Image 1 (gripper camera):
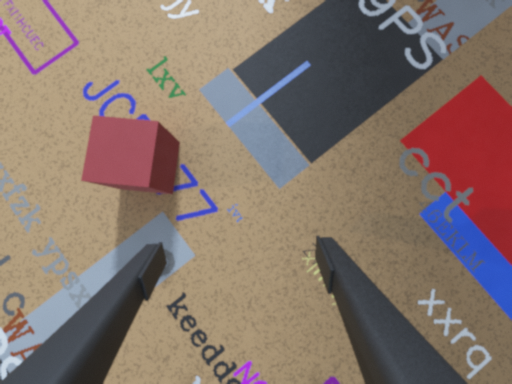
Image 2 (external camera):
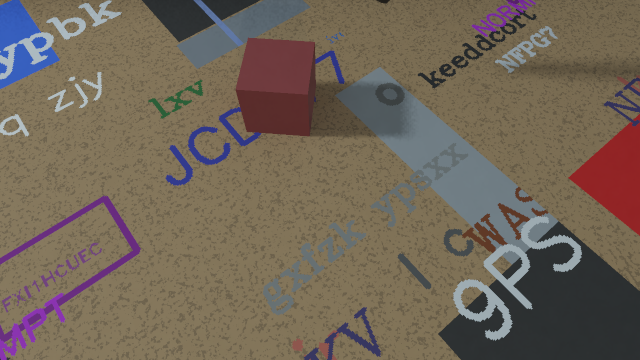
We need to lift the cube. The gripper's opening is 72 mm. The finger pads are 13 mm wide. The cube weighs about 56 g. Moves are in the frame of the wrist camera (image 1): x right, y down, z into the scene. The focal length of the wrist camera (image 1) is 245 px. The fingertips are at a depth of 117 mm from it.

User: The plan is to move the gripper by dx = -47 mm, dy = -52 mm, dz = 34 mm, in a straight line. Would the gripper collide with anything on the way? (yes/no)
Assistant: yes

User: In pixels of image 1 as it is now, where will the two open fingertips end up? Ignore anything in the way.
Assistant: [109, 153] and [225, 148]
